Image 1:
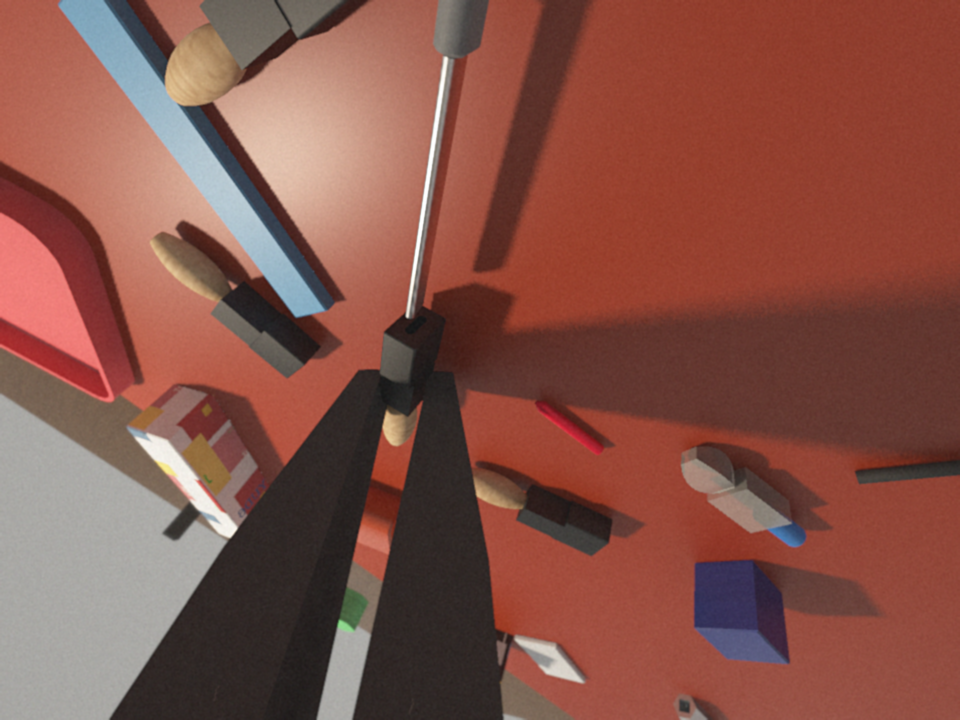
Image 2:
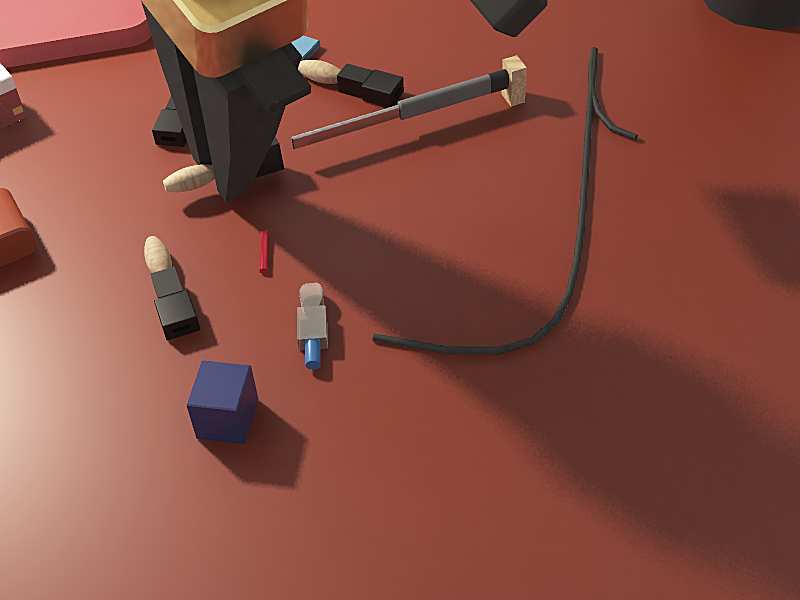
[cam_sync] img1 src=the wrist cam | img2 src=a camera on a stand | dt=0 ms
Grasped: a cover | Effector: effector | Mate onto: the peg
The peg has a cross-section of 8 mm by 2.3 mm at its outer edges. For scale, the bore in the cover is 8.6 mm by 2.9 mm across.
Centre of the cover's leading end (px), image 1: (416, 324)
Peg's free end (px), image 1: (414, 310)
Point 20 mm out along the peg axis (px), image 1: (406, 359)
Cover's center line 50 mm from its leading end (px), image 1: (399, 422)
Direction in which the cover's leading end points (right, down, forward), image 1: [0.22, -0.65, -0.73]
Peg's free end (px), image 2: (292, 143)
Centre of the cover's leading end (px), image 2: (279, 151)
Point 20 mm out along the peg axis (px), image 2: (255, 154)
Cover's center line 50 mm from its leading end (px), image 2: (186, 179)
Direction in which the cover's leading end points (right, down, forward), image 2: [0.92, -0.31, 0.22]
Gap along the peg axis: 7.5 mm
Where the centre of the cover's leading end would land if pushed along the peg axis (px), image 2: (292, 147)
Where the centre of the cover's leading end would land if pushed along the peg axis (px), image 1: (419, 305)
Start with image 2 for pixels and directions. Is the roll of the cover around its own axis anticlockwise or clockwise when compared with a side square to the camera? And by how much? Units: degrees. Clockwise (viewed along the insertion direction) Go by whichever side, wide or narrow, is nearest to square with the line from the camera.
Clockwise, 33 degrees
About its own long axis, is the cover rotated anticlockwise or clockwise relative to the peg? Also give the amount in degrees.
Anticlockwise, 9 degrees
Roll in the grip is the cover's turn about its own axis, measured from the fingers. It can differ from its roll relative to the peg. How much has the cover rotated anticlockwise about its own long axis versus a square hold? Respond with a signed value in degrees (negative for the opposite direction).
26
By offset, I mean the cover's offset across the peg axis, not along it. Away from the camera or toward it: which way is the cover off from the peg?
away
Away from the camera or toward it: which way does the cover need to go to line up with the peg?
toward
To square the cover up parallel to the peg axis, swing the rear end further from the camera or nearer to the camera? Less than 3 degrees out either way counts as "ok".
ok
